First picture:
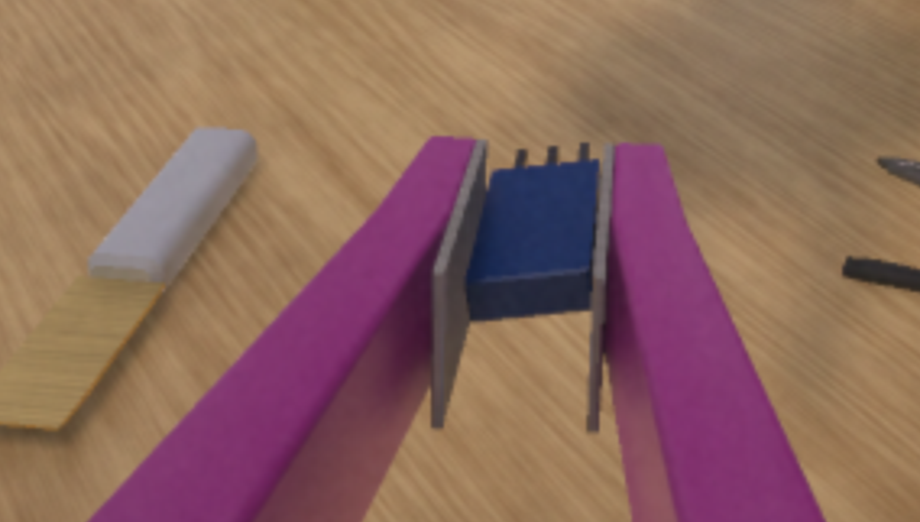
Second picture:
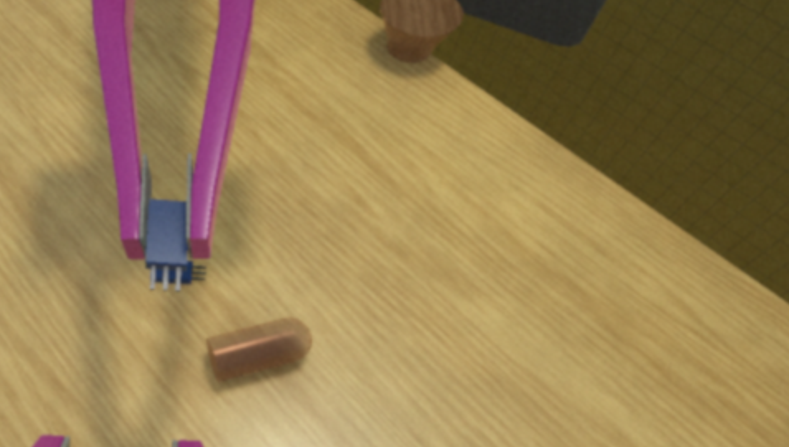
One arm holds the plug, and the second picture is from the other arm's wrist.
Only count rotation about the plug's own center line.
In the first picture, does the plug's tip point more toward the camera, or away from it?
away
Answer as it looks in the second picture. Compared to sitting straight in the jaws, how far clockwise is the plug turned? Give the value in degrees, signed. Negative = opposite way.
9
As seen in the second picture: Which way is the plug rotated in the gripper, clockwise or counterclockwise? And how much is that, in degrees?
clockwise, 9°
